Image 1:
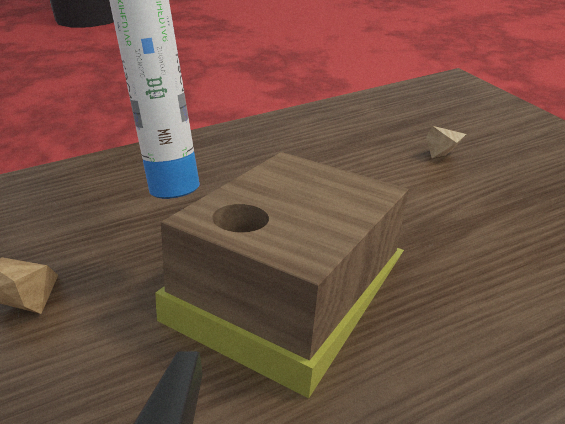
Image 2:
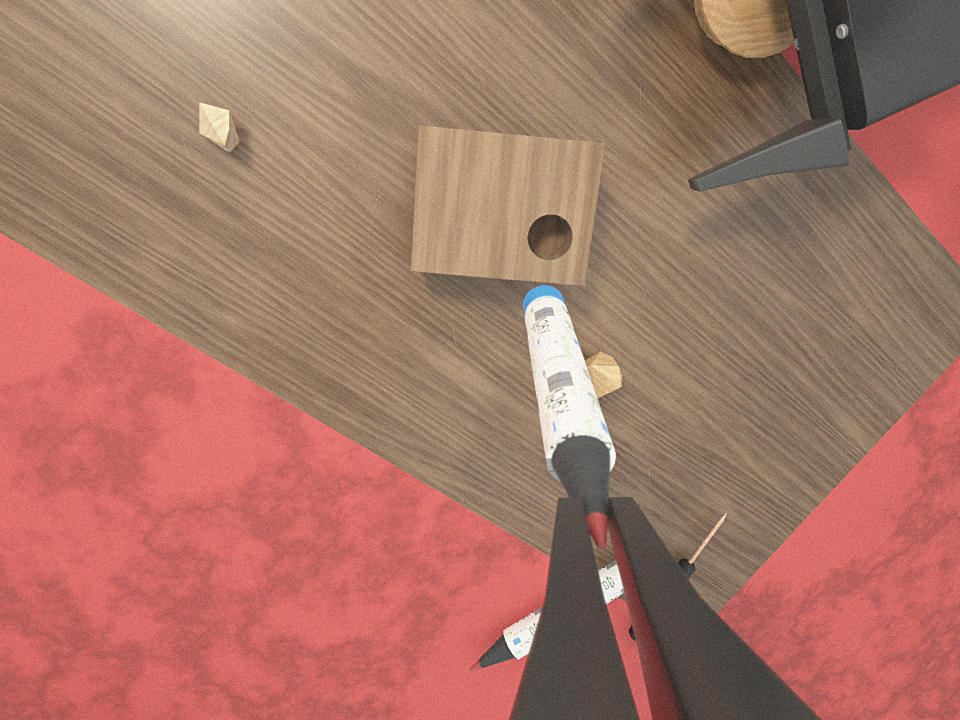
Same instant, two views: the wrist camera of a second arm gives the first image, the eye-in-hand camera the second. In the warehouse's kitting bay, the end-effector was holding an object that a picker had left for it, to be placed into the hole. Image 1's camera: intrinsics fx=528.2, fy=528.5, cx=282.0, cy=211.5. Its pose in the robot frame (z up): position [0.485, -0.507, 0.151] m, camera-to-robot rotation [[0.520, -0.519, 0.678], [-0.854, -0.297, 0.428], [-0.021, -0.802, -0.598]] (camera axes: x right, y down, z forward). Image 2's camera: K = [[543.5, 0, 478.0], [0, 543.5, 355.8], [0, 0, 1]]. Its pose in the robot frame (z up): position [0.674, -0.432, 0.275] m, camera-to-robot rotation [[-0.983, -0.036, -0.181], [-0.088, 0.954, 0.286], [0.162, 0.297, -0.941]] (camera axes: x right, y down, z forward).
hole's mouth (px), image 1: (240, 217)
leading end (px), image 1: (175, 190)
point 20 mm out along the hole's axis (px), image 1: (241, 165)
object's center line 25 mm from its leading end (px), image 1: (162, 124)
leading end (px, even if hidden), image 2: (543, 304)
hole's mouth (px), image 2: (550, 237)
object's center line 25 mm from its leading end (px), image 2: (548, 326)
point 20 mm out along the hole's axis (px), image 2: (556, 241)
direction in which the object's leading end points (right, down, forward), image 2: [0.02, -0.46, 0.89]
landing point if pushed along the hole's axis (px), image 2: (542, 303)
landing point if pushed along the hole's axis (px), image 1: (175, 194)

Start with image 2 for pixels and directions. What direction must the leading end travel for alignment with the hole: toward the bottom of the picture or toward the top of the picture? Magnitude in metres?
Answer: 0.0294 m up

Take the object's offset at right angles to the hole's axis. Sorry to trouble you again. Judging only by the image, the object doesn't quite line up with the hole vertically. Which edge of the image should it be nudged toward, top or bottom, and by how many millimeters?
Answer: Top, 29.4 mm

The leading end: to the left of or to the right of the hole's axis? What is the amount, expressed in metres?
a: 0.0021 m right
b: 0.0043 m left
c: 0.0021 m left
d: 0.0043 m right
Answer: c

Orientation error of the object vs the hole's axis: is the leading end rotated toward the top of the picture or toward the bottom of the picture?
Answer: up

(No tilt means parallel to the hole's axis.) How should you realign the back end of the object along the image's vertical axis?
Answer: Tilt it up

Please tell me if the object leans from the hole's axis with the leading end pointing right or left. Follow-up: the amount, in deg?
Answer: 1° right

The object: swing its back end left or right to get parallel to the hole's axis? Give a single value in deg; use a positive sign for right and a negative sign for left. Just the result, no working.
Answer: +1
